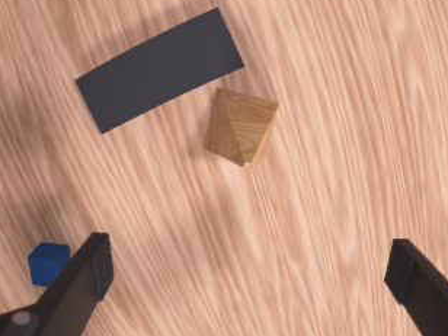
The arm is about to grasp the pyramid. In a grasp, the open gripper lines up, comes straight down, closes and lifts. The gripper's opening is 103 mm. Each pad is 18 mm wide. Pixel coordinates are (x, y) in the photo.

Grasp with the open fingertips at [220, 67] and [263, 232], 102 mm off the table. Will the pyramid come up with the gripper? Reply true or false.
true
